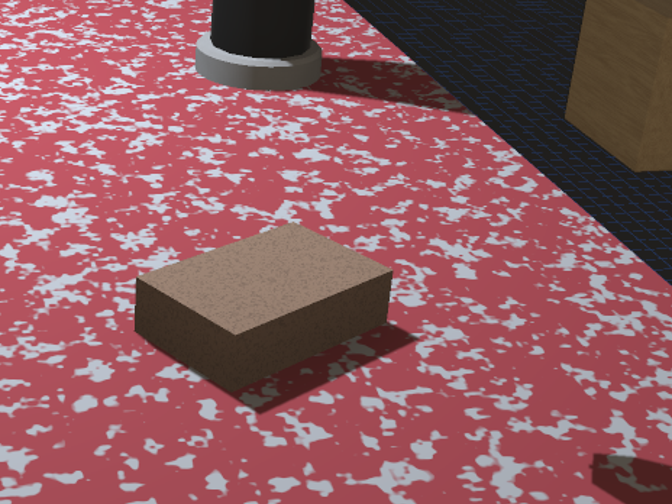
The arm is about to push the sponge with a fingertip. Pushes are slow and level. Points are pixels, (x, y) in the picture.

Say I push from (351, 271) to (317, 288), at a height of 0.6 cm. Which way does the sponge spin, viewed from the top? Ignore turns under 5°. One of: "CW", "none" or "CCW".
none
